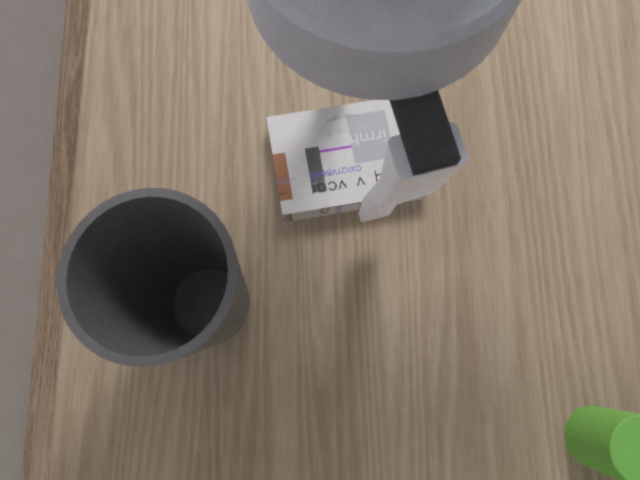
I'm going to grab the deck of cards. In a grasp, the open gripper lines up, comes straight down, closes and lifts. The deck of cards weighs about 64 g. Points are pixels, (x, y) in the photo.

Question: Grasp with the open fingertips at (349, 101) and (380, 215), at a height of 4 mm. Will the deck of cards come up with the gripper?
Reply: Yes
